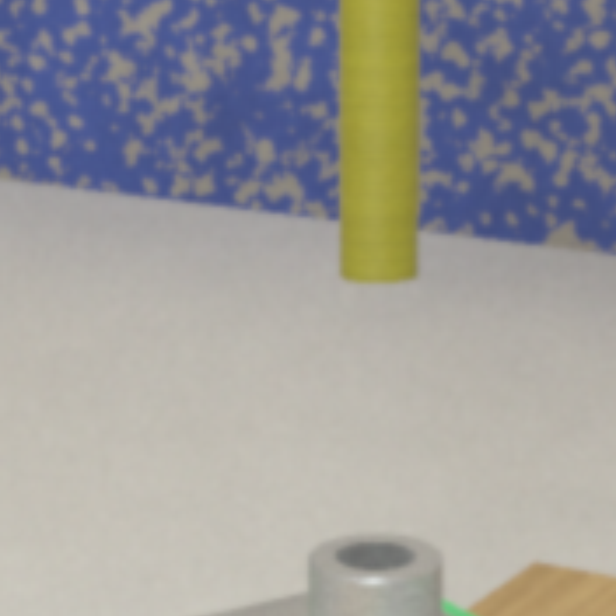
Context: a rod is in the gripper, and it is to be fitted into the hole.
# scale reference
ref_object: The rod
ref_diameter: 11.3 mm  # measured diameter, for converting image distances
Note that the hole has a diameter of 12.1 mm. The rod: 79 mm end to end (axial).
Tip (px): [379, 275]
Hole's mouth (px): [375, 556]
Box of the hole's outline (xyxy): [335, 541, 416, 570]
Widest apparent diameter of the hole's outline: 81 px
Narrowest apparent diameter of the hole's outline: 28 px
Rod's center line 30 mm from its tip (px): [379, 66]
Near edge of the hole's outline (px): [375, 570]
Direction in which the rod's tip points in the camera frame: [0.04, 0.93, 0.36]
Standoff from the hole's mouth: 42.6 mm
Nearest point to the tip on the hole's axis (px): [379, 278]
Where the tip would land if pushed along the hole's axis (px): [376, 552]
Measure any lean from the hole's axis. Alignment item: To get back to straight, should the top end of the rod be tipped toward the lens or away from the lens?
The top end should be tipped 4.8° toward the lens.
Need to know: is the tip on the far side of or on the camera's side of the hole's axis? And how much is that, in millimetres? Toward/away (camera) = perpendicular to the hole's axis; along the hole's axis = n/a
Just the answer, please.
Far side, 1.5 mm
